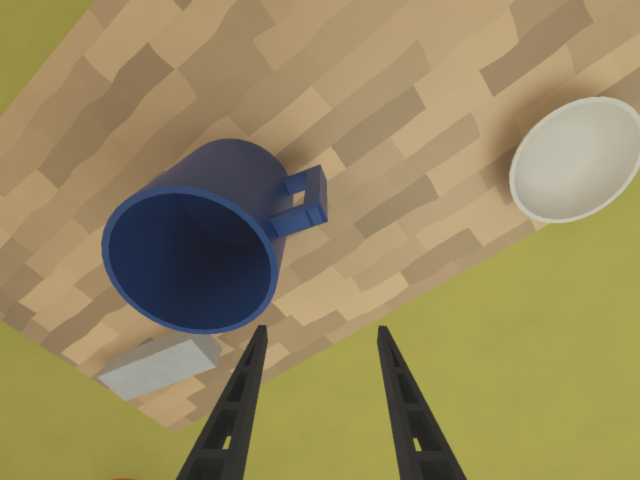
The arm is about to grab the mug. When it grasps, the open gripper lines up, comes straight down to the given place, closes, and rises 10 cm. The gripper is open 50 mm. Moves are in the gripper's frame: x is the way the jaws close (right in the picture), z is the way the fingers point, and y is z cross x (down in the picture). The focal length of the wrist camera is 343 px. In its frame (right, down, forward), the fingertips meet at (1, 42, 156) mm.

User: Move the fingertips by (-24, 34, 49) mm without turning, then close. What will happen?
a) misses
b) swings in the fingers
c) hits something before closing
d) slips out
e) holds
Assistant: a
